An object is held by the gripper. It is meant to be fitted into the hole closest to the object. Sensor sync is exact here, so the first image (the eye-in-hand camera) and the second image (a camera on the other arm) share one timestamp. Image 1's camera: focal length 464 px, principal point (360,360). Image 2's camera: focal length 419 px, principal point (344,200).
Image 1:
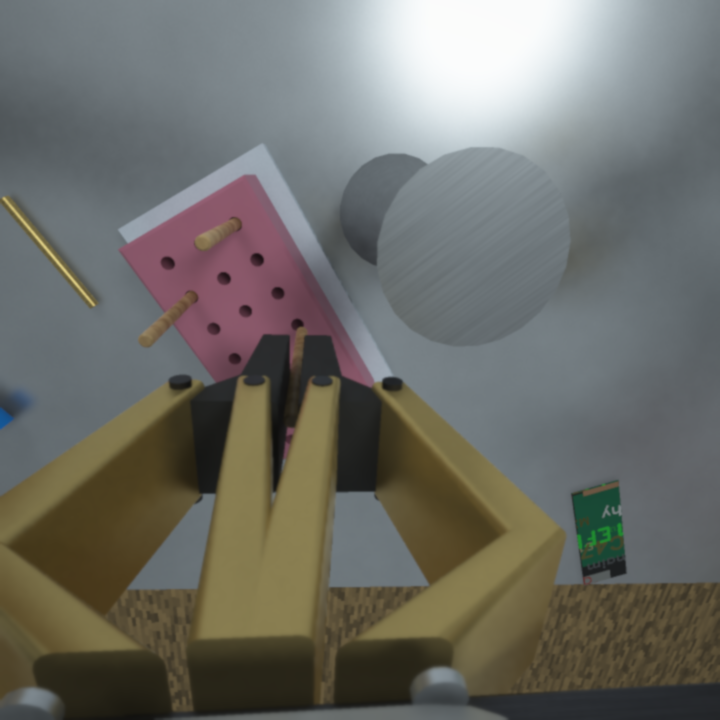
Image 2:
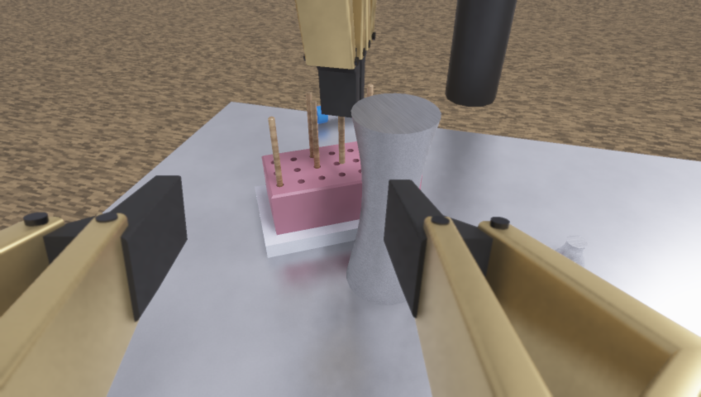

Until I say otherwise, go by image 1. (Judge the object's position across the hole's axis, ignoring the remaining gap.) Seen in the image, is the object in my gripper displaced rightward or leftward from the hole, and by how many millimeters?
Rightward, 2.1 mm
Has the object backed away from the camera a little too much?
No
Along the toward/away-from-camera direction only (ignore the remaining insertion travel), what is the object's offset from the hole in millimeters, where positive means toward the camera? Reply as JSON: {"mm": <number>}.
{"mm": 1.1}
